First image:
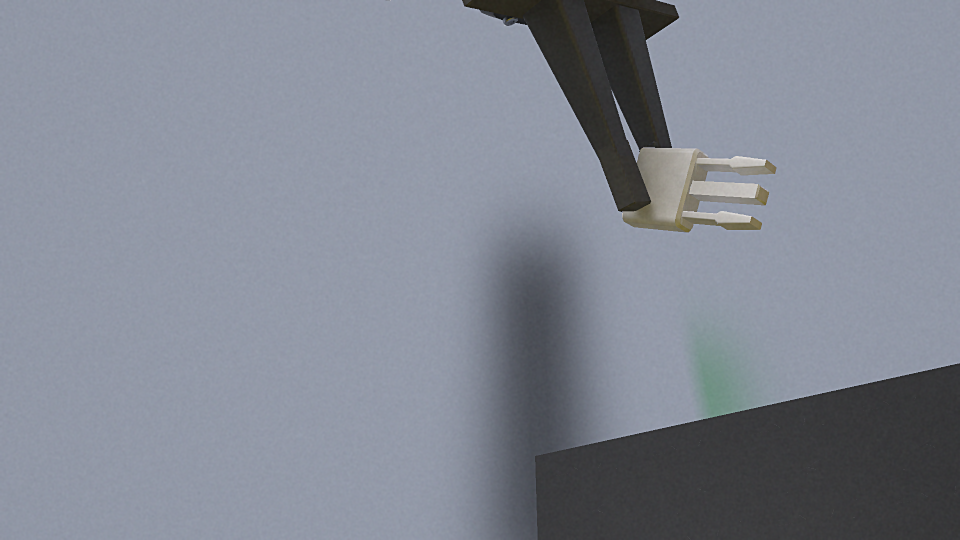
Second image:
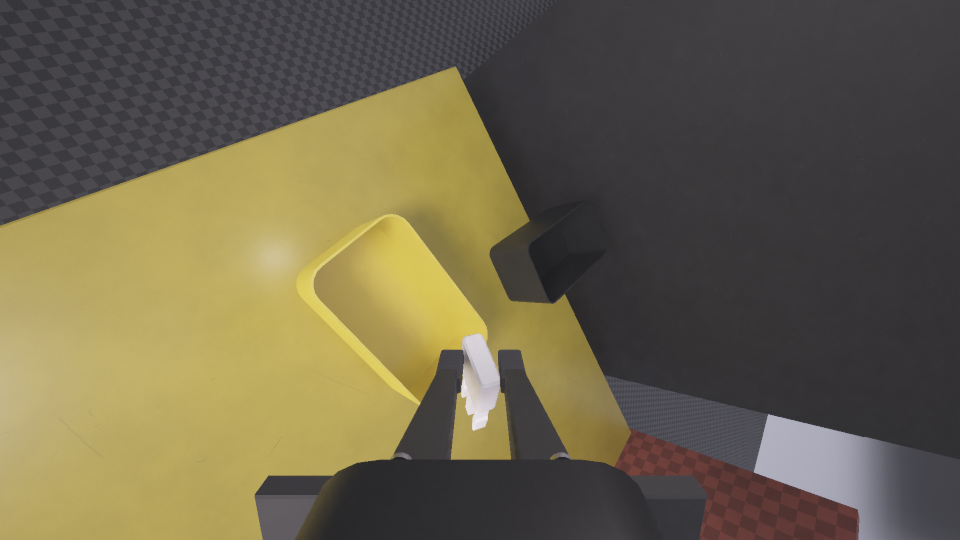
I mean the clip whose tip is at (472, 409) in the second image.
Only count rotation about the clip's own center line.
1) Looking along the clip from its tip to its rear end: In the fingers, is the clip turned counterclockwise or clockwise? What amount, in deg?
Clockwise, 19.9 deg
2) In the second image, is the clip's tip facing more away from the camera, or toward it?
Away
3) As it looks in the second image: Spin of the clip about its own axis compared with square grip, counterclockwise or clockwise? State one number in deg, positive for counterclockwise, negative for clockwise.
19.9
